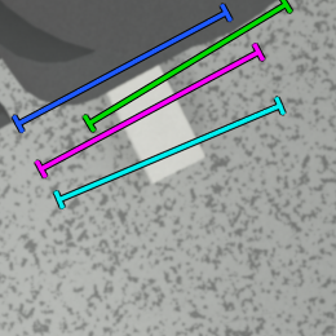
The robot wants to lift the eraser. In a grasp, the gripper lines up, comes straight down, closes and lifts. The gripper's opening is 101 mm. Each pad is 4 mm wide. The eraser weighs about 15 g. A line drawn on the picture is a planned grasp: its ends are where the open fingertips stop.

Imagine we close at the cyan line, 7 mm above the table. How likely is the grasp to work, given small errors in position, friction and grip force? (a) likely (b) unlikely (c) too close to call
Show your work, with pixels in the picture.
Open fingertips: [59, 199] and [279, 105]
Way in: clear.
The fingers overlap it by 6 mm from their tips.
Width at the pads: 23 mm
Once gripped, the pads press on it head-on.
Weight: about 15 g
Center of mass: [146, 106], 22 mm horizontally from the middle of where it's gripped
The pads can hold that.
Answer: a
